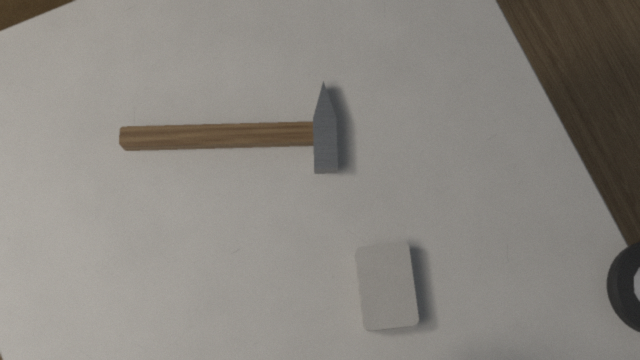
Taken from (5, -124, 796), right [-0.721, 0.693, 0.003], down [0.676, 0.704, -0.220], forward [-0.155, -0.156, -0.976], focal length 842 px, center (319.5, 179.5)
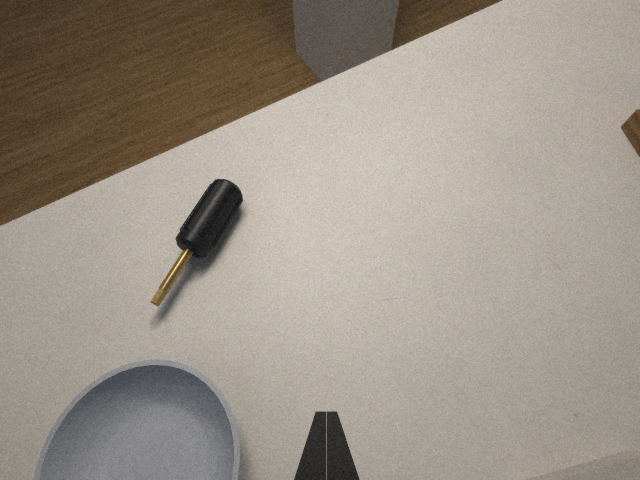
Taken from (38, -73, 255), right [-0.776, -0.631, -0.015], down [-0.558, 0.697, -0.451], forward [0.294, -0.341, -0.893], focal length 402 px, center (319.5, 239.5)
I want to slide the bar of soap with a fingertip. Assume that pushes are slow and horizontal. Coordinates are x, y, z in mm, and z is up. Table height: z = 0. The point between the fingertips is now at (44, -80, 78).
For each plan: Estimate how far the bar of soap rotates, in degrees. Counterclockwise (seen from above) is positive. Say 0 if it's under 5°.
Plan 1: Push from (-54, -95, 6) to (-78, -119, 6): 0
